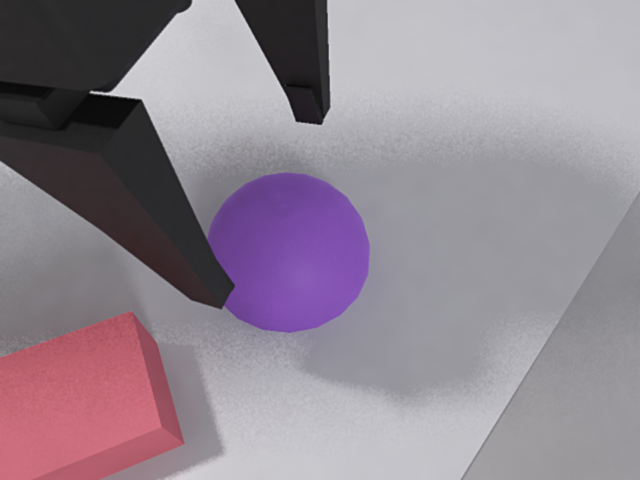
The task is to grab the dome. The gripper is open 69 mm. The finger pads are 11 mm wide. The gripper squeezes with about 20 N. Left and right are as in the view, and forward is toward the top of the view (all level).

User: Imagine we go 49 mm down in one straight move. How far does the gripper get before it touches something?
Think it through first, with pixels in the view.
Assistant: Path of the gripper's tip: (268, 196) to (277, 262)
Height above the table: 65 mm to 16 mm
After 34 mm, a finger hits the dome at (299, 176).
Answer: About 34 mm
